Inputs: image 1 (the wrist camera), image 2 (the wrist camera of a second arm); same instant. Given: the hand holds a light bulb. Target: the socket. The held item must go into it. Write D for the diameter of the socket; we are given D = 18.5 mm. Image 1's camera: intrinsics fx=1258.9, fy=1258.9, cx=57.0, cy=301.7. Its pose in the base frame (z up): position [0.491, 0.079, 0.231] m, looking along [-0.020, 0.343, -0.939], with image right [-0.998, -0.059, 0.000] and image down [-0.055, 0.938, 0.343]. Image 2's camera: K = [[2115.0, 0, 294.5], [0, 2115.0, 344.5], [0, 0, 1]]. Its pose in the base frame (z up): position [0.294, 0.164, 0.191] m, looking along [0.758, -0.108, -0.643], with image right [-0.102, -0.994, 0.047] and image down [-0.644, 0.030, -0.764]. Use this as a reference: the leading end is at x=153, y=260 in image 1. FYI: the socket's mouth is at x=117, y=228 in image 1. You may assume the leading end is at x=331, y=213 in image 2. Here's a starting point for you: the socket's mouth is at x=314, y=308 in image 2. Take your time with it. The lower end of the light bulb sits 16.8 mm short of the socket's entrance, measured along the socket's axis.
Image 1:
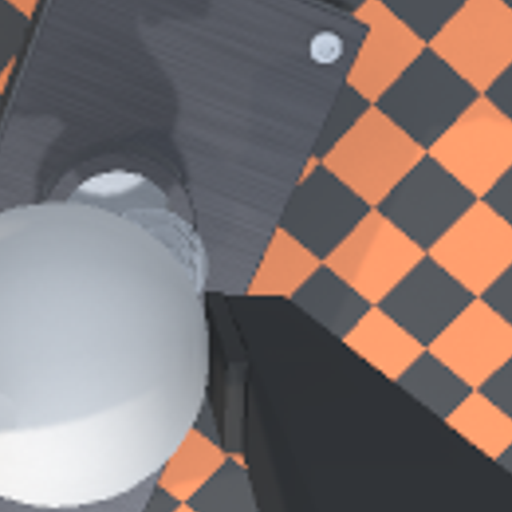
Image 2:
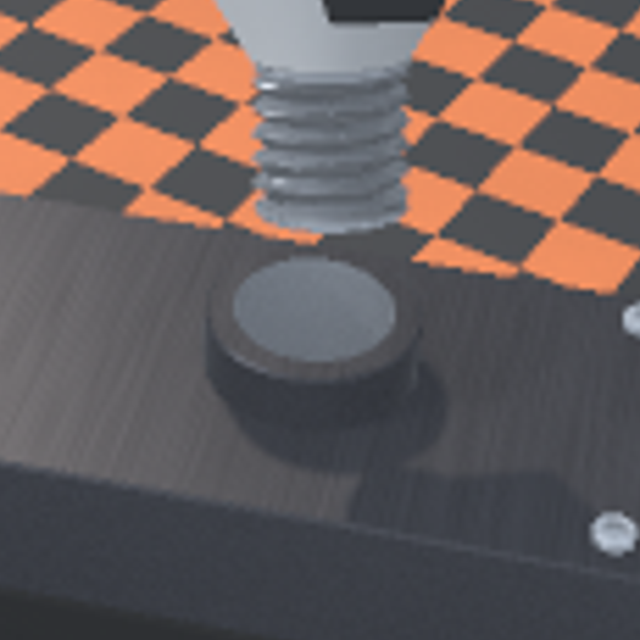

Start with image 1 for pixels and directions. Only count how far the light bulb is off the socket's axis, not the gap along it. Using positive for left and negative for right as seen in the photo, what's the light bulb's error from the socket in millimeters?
-4.4 mm
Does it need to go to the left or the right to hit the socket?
left
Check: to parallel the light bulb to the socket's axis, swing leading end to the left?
Yes
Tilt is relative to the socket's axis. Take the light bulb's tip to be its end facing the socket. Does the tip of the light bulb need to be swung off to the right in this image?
No.
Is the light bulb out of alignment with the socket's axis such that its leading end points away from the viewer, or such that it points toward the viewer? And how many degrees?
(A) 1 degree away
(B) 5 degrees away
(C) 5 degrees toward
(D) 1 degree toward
B
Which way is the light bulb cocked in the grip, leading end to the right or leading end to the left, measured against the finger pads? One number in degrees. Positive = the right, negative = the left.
21
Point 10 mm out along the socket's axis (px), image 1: x=120, y=247
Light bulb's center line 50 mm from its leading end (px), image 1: x=18, y=391
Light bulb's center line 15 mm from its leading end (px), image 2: x=330, y=74
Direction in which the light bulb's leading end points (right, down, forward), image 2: [0.01, 0.95, 0.33]
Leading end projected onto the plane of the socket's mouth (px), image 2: x=323, y=333
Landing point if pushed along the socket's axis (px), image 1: x=145, y=227
